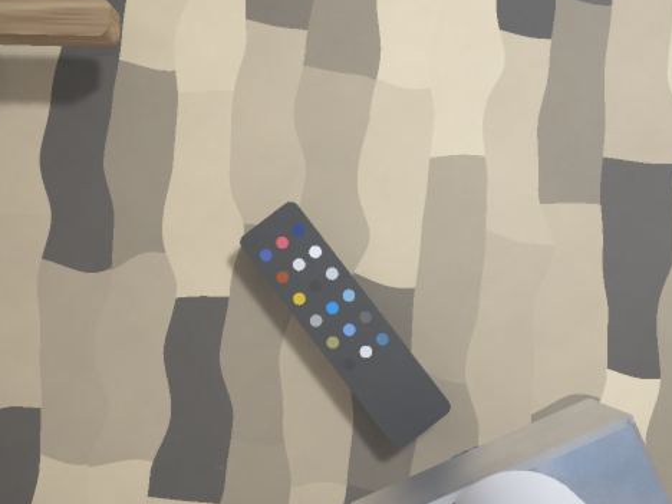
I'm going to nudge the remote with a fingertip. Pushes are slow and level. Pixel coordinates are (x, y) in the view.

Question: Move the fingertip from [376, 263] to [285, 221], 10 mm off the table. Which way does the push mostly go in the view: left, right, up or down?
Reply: left

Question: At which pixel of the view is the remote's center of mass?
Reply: [346, 324]

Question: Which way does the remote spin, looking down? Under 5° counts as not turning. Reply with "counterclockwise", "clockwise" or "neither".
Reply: counterclockwise
